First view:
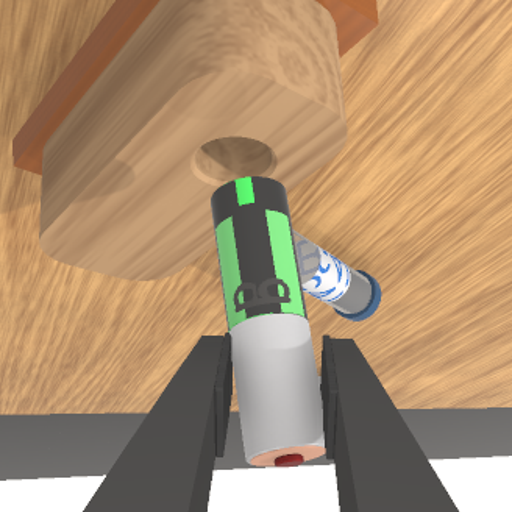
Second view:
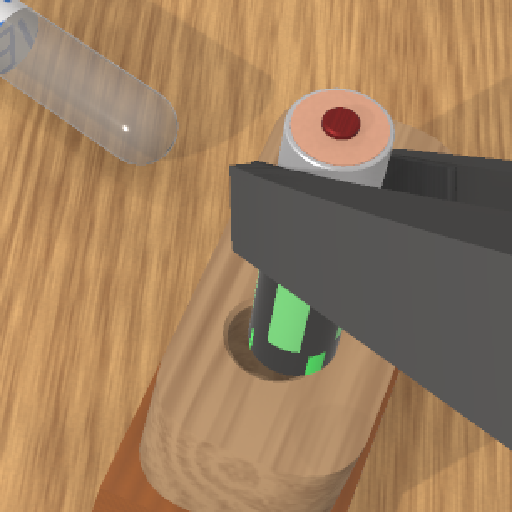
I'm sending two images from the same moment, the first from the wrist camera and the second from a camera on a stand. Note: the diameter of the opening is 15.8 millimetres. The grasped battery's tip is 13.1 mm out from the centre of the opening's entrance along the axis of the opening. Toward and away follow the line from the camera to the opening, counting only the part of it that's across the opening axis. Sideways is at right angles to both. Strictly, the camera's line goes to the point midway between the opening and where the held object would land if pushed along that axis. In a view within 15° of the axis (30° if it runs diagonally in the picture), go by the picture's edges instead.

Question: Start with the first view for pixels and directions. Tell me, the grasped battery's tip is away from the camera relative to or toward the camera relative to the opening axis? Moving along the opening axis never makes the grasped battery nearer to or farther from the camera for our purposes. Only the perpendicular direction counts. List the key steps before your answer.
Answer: The first view: tip at (248, 196), opening at (233, 163)
The second view: tip at (292, 339), opening at (274, 338)
Let g be the gap along the axis, d the offset away from the first view's camera, and s the offset to the right in the first view
s ≈ 2.4 mm
In the first view it looks 6.0 mm out along the axis: 0.82 g + 0.57 d - 0.01 s = 6.0
In the second view it looks 2.8 mm across the axis (right is positive): -0.58 d - 0.82 s = 2.8
Solving: g = 13.1 mm, d = -8.2 mm
Answer: toward

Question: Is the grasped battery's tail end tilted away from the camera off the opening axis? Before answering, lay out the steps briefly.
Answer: If it were straight, the grasped battery would be seen about 58° from end-on
It's seen about 60° from end-on
Its tail end leans 60 - 58 = 2° away from the camera, so its tip points toward the camera
Answer: yes

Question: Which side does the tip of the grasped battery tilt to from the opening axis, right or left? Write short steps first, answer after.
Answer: Tip at (248, 196)
50 mm back along its center line: (288, 457)
If it were straight, that would be at (263, 457)
The difference has a component of 25.4 px right
At about 6.0 px/mm, that's 25.4 / 6.0 = 4.2 mm
Its tail end leans asin(4.2 / 50) = 5° that way, so its tip points left
Answer: left
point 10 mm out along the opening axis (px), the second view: (286, 304)
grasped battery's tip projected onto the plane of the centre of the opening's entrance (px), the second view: (276, 382)
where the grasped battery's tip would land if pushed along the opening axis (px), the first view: (244, 137)
